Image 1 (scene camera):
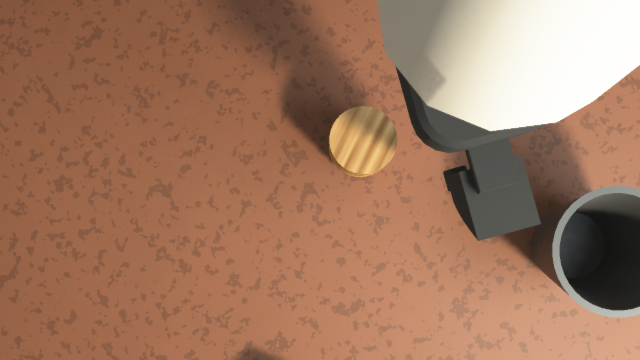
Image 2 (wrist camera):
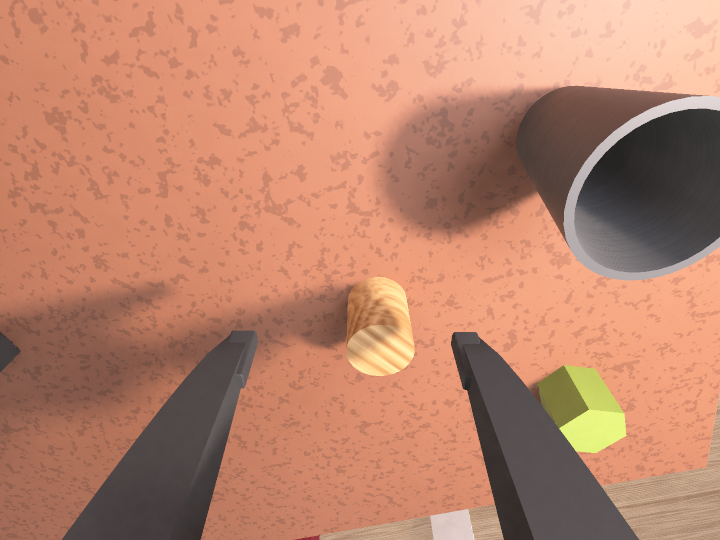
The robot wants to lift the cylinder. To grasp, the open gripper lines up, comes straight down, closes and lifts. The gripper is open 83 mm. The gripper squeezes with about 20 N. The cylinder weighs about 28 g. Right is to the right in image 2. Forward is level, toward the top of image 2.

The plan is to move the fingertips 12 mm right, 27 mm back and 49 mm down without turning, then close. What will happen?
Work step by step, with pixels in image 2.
Open fingertips: (302, 315) and (450, 316)
Their height above the table: 27 mm
Way in: clear.
The fingers overlap it by 18 mm from their tips.
Width at the pads: 33 mm
Once gripped, the pads press on it about 25° from head-on.
Weight: about 28 g
Center of mass: (378, 324), 10 mm horizontally from the middle of where it's gripped
The pads can hold that.
Answer: It's held firmly, and lifts cleanly.
